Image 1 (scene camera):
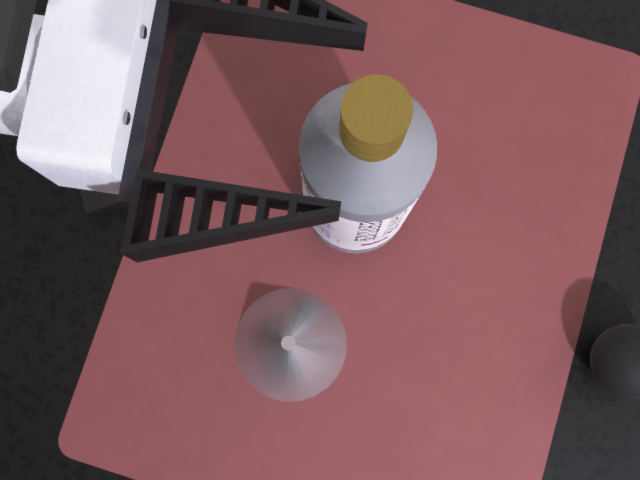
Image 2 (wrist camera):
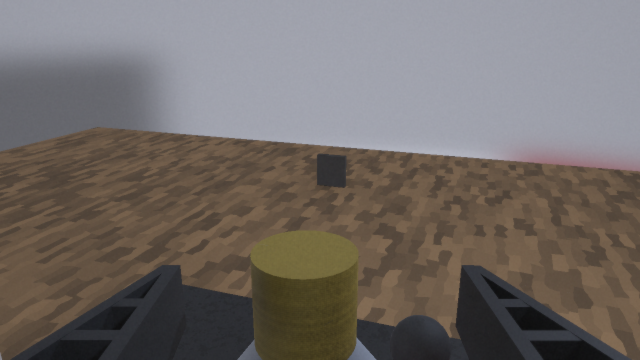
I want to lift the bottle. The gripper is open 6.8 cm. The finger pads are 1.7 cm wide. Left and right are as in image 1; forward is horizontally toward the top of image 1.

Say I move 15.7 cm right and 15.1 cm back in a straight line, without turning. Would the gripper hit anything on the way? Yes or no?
Yes
